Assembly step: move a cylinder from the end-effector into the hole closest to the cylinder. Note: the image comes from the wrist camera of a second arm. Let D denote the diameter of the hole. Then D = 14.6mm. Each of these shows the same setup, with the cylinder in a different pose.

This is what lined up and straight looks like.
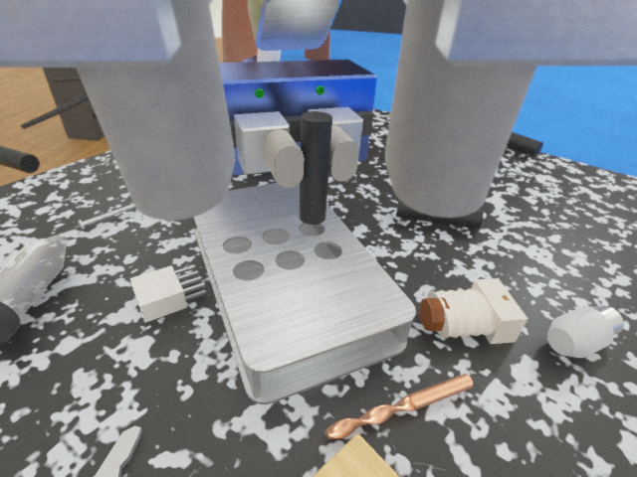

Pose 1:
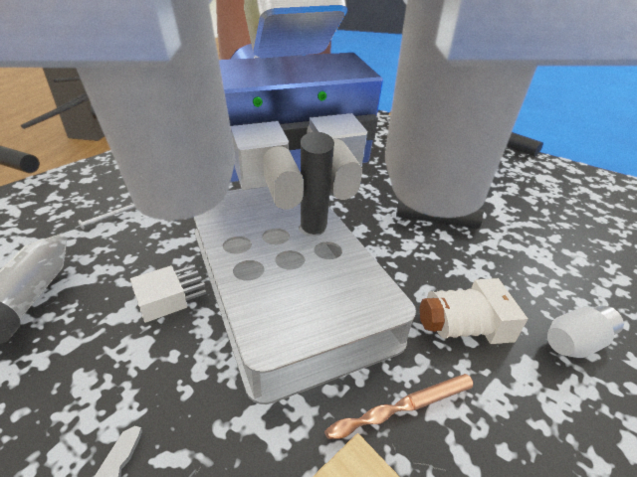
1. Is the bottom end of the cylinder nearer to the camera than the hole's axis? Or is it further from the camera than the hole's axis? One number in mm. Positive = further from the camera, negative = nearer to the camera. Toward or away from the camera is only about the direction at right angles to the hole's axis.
-2

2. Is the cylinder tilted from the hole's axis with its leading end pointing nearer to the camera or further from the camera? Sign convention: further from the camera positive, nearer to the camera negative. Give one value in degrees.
16.2

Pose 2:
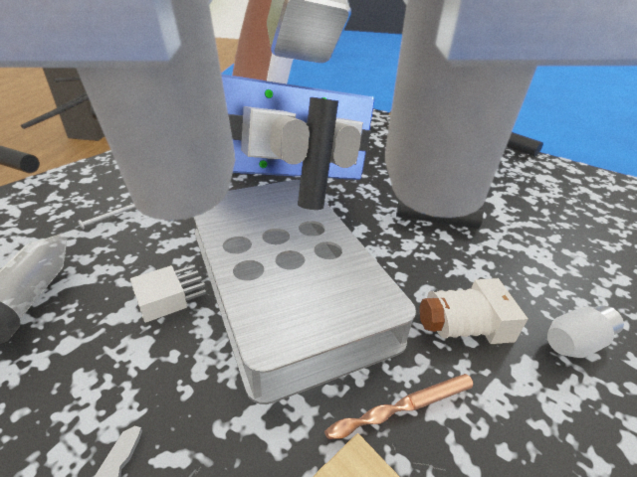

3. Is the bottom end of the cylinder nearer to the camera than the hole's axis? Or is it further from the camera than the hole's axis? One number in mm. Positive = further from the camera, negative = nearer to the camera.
3

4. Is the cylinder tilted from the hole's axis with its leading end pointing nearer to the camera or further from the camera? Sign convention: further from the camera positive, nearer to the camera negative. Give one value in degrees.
-16.7

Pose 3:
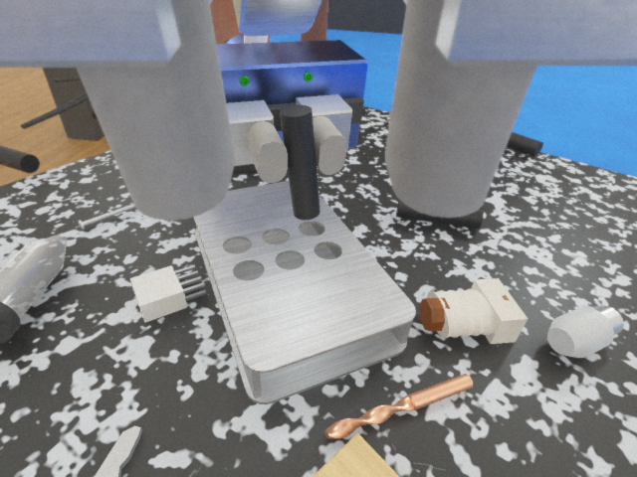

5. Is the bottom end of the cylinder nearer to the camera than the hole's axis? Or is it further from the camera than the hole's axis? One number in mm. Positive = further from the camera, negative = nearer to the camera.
-1

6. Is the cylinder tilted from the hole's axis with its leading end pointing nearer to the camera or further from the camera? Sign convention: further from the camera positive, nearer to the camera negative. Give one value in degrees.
1.8

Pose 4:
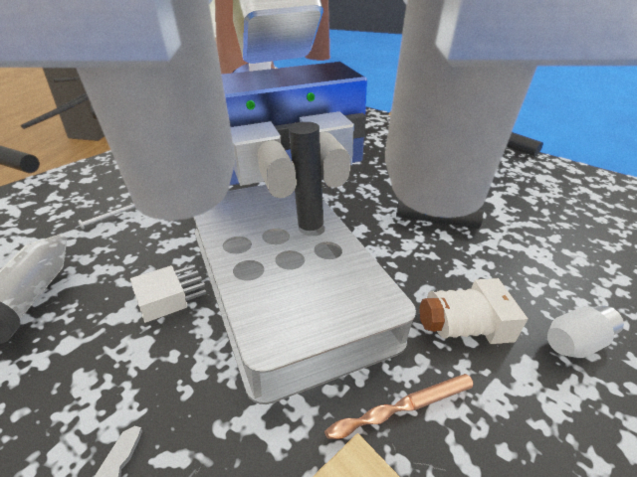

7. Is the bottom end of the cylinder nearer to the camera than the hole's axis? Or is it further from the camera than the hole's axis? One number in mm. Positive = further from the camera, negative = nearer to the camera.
2

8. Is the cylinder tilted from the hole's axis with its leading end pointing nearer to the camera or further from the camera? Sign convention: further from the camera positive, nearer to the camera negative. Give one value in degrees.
1.9

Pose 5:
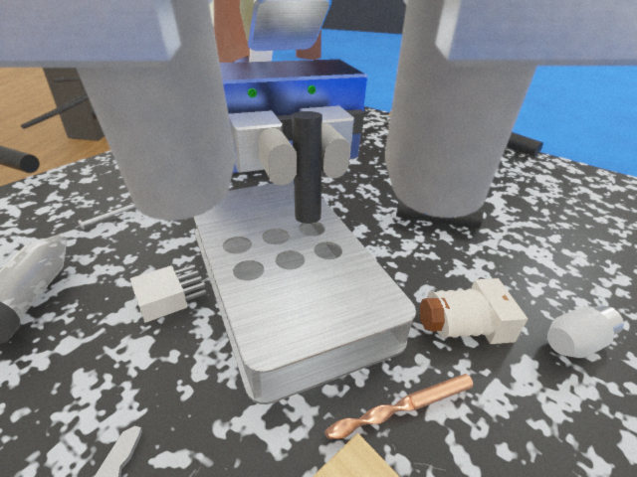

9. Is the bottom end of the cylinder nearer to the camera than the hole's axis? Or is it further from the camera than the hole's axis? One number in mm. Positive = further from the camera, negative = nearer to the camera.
2

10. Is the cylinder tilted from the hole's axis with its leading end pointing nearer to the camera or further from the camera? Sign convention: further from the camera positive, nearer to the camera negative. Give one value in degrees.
-4.6

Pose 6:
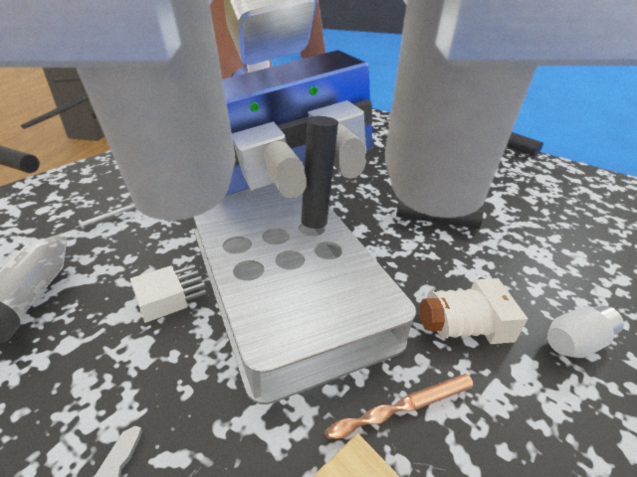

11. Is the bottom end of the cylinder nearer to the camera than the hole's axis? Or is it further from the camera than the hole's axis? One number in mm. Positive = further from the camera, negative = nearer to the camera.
-1

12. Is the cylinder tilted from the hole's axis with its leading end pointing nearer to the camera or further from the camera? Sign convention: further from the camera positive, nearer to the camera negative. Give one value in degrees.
-2.1

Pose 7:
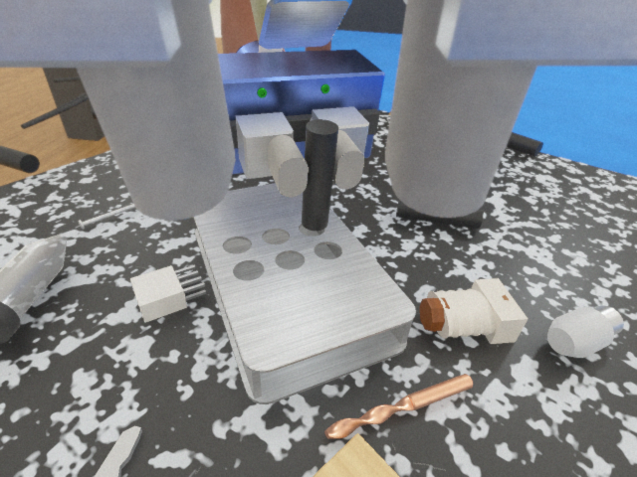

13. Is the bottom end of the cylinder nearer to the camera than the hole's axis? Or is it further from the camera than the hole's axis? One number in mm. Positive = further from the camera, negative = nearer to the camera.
-3

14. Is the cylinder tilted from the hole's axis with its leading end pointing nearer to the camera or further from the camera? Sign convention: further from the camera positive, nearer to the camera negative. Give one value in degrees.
5.7
